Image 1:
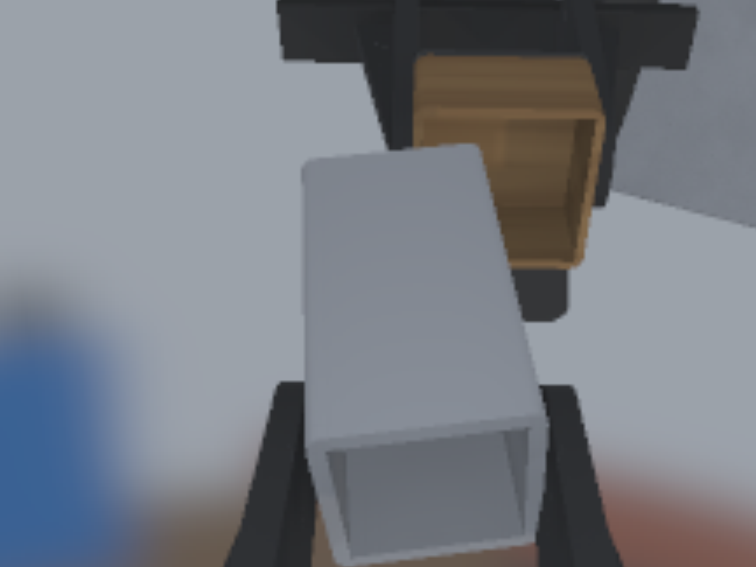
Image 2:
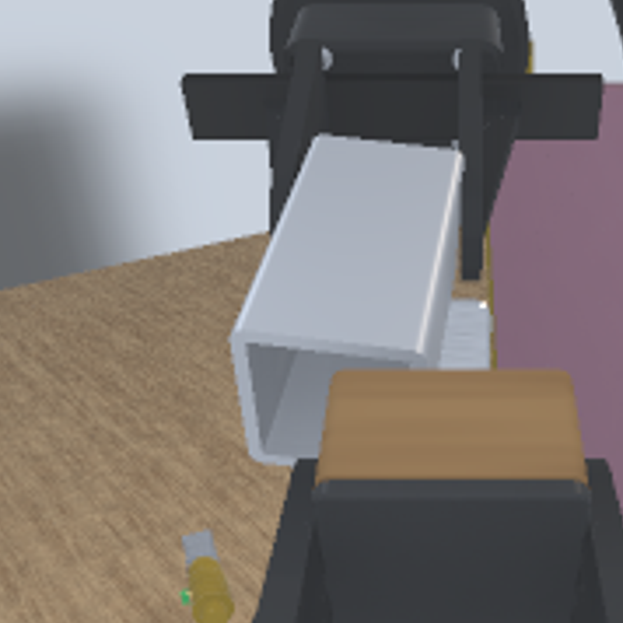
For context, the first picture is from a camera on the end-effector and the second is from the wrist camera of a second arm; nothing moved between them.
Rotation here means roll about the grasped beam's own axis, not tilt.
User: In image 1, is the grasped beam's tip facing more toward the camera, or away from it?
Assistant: away

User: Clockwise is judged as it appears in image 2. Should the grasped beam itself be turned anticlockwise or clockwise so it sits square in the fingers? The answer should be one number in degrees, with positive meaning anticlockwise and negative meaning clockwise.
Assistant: +4

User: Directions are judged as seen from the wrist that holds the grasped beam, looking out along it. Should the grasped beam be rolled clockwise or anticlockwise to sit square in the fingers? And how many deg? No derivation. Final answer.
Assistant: clockwise, 4 degrees
